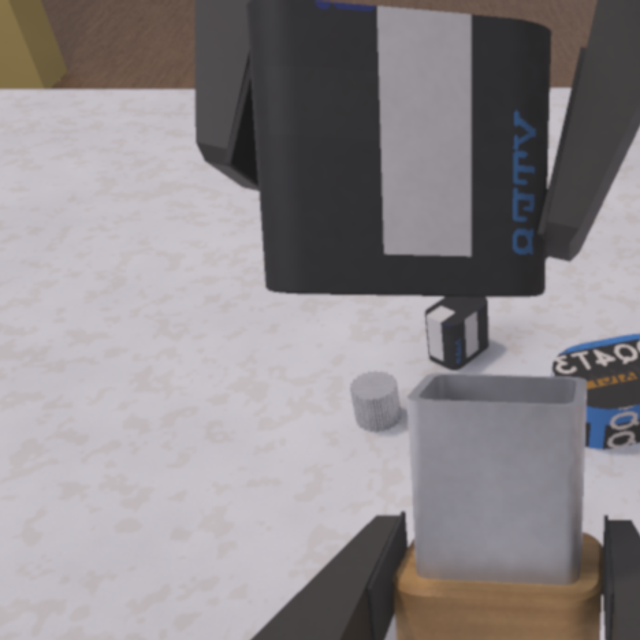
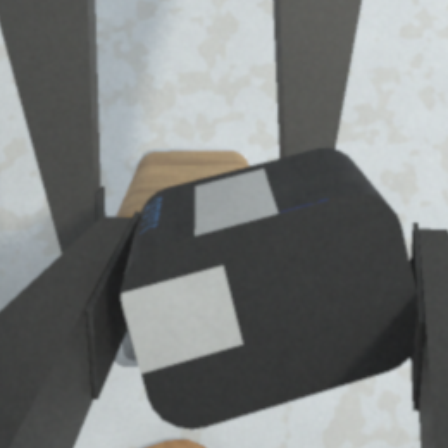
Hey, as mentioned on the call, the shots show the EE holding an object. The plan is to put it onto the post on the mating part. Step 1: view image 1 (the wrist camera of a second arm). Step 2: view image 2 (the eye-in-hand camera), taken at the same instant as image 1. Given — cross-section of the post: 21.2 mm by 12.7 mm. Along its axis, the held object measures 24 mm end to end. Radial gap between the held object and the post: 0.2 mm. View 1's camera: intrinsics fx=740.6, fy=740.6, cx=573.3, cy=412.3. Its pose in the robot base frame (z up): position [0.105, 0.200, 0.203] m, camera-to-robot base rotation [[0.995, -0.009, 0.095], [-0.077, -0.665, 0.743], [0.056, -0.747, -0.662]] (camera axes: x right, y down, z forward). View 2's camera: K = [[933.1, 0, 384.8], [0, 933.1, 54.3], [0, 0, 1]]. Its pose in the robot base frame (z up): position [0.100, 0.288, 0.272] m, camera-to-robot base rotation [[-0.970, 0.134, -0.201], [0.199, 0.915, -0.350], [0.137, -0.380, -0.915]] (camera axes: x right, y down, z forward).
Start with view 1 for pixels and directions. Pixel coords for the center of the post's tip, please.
(500, 388)
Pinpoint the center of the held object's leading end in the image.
(411, 287)
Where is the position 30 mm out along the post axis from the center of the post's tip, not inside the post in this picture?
(498, 132)
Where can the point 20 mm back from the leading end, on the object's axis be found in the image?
(407, 78)
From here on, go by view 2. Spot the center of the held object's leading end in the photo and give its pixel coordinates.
(260, 239)
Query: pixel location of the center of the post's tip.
(196, 315)
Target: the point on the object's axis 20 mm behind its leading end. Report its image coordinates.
(273, 296)
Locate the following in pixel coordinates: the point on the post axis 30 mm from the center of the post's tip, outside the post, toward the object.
(197, 400)
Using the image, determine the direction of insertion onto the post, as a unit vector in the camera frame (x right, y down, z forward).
[-0.20, -0.01, 0.98]
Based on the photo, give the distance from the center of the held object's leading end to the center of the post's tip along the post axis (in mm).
14.3 mm
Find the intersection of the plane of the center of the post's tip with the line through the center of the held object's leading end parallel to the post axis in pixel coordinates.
(252, 217)
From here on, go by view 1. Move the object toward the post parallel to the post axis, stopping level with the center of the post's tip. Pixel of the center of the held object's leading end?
(417, 419)
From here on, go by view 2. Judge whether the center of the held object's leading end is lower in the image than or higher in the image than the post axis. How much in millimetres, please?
higher, 12.6 mm
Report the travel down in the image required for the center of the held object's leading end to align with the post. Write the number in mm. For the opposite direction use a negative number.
12.6
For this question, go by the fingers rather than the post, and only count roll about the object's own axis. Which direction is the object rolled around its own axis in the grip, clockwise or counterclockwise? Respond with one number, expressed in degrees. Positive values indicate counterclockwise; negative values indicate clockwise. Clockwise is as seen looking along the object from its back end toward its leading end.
15
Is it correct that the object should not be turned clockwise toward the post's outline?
No
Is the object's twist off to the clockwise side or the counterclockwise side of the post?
counterclockwise
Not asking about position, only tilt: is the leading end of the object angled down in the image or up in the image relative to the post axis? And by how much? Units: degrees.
up, 4 degrees
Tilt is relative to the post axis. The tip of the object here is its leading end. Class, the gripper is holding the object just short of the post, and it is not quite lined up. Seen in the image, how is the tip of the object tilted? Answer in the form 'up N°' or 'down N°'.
up 4°
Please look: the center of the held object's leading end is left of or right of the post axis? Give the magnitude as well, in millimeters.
right, 7.4 mm
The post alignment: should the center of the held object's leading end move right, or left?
left
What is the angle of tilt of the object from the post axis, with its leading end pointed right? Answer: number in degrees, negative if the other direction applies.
1
